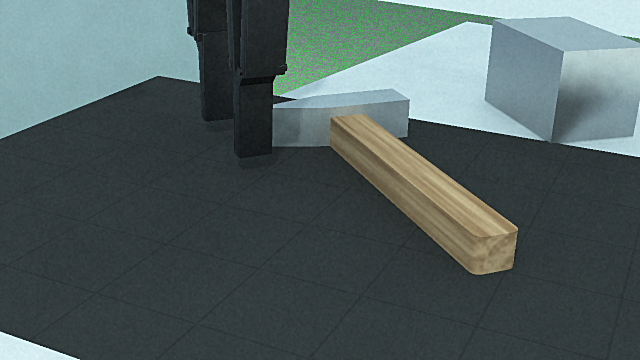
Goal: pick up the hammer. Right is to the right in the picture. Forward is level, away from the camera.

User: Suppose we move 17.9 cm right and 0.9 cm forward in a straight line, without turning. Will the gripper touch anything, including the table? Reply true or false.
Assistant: true
